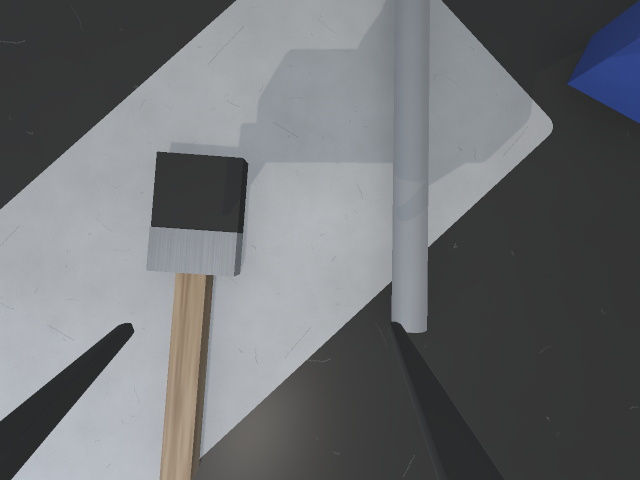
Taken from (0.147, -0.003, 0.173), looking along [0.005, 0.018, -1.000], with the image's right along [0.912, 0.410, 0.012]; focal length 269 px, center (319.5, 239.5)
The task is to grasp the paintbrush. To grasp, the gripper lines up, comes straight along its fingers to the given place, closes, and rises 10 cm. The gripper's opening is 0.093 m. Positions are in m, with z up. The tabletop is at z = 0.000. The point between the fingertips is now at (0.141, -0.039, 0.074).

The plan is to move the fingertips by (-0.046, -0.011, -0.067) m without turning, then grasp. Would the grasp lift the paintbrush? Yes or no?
Yes

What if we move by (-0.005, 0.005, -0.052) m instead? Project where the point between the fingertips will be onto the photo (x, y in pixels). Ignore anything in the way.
(276, 286)

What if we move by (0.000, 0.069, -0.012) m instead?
(336, 165)
